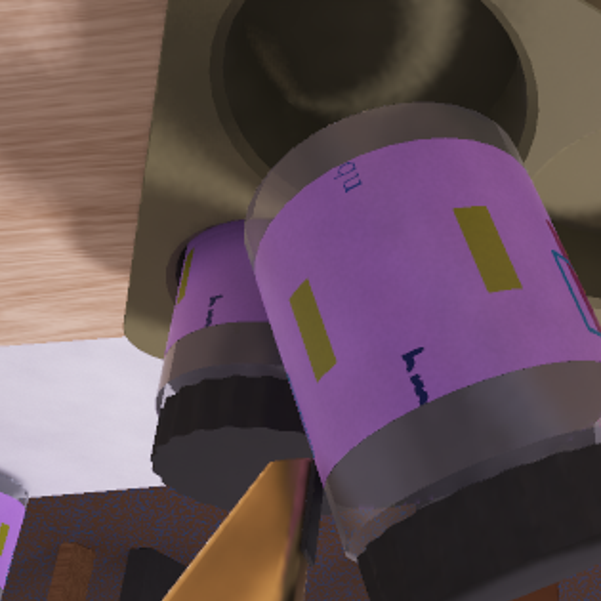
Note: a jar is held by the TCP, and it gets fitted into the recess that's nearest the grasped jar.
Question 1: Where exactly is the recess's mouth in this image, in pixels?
(379, 116)

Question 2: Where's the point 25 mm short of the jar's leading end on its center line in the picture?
(429, 320)

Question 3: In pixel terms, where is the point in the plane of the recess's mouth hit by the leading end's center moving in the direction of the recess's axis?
(388, 148)

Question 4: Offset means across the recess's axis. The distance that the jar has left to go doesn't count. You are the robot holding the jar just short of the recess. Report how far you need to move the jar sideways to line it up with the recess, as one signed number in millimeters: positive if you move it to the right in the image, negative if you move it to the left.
-2.2 mm

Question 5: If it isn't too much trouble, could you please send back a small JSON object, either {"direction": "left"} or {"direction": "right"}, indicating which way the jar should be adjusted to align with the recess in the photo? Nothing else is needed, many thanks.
{"direction": "left"}

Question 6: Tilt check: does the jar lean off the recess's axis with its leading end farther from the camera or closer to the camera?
closer

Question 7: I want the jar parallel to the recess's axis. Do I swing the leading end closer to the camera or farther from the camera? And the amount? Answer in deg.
5° farther

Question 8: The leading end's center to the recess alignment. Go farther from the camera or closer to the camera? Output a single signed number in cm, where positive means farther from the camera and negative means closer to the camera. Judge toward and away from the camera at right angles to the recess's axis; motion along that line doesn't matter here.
-0.70
